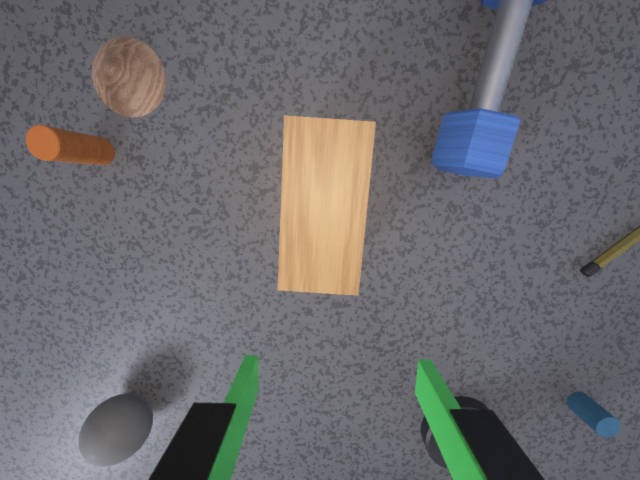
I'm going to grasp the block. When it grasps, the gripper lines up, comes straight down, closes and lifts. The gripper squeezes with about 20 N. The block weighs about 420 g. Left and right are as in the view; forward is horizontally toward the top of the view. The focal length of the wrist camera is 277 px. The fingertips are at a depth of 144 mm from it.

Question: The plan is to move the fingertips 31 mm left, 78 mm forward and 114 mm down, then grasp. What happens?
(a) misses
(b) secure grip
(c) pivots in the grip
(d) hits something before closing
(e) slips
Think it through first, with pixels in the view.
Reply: Open fingertips: (248, 205) and (342, 207)
Their height above the table: 49 mm
Way in: a finger hits the block at (348, 198).
Answer: d

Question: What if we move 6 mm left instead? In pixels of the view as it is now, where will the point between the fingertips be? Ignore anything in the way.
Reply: (326, 374)

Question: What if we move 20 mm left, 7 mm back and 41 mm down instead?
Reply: (303, 342)
